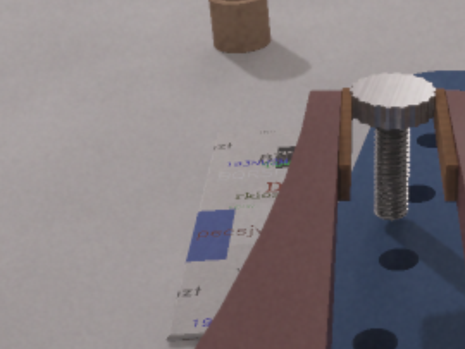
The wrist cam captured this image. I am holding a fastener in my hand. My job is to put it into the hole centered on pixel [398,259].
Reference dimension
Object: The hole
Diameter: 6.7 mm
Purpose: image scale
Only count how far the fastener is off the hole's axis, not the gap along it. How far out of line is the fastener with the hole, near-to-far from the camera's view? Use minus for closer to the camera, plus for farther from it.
+12.4 mm
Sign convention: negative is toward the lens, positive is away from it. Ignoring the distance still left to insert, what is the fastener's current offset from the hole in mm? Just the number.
12.4
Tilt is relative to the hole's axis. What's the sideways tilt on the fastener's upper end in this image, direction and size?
Right, 3.6°
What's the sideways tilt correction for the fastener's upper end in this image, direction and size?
Left, 3.6°
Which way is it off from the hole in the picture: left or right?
Left
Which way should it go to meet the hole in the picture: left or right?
Right
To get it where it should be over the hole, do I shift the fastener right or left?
right
